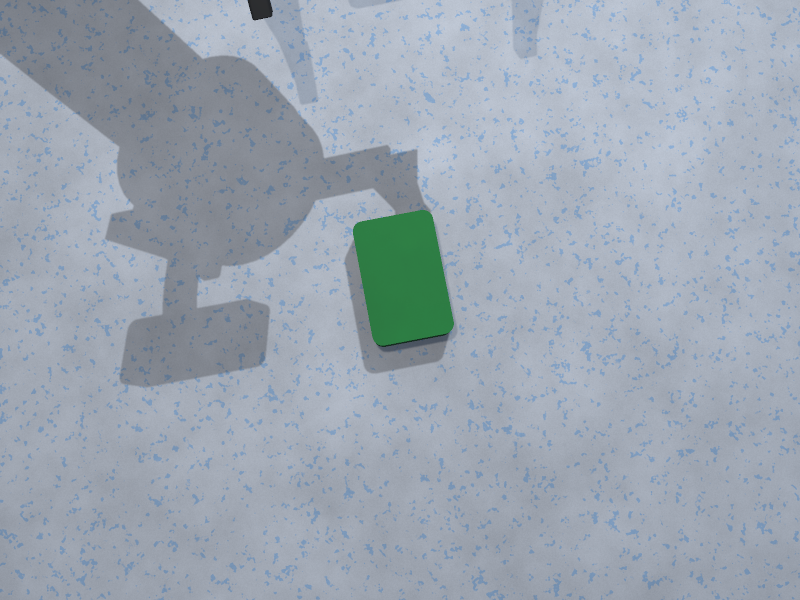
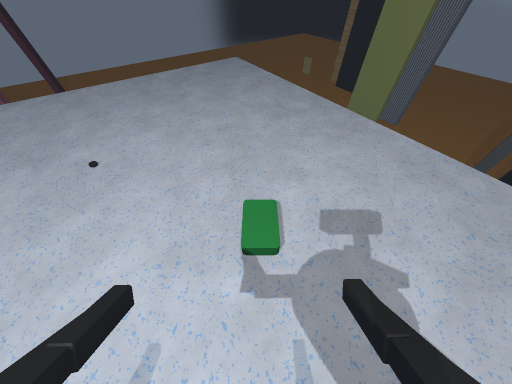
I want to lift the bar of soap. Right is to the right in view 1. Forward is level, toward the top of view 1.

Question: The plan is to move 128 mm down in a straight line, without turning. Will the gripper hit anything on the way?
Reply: No.
